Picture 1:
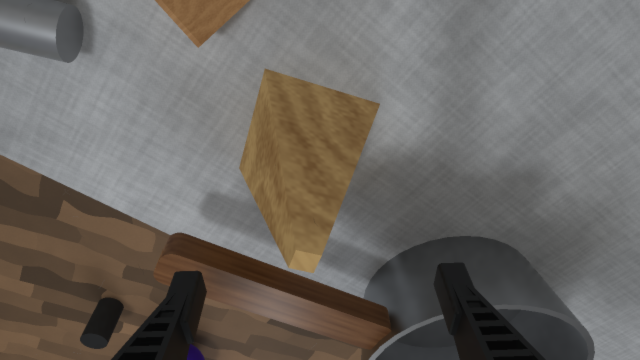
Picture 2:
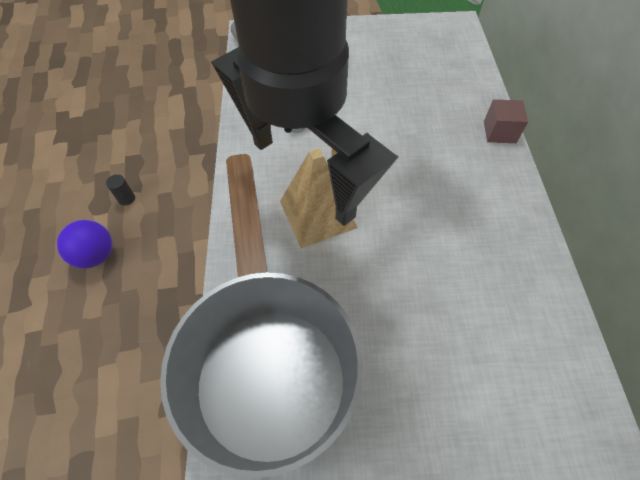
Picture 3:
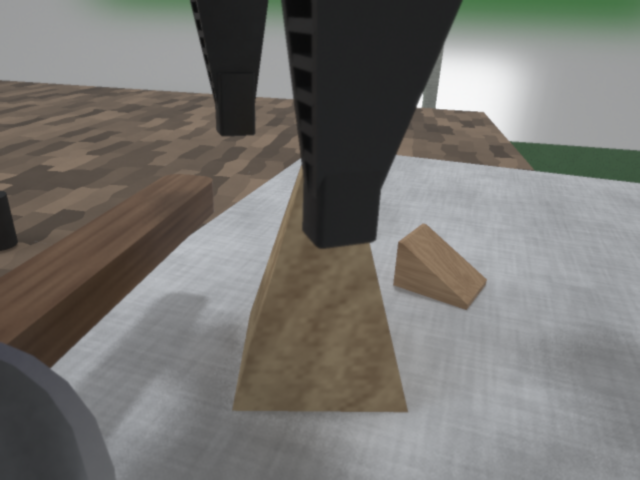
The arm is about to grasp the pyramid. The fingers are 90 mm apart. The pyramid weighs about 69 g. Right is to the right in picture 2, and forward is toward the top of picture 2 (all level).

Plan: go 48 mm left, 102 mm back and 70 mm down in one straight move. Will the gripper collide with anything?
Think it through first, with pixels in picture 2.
Path of the gripper's tip: [302, 178] to [245, 330]
Height above the table: 76 mm to 6 mm
After 43 mm, a finger hits the pan at [254, 191].
Answer: Yes.
